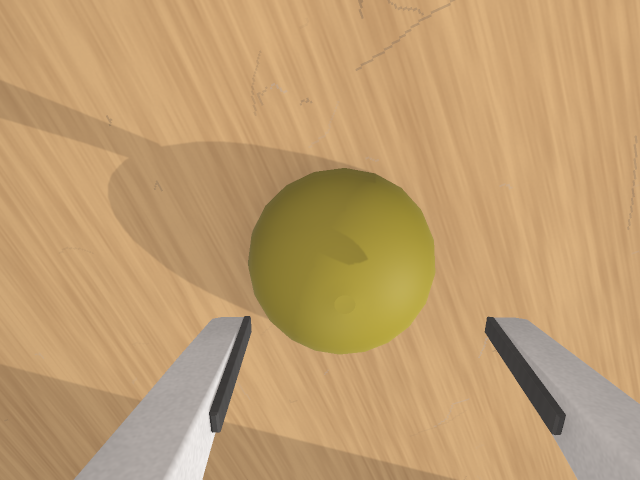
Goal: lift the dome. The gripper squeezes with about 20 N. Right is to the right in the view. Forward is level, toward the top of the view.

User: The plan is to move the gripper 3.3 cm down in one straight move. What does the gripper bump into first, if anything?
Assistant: The dome

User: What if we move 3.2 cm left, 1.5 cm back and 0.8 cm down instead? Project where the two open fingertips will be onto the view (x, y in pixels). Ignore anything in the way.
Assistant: (144, 354) and (349, 355)
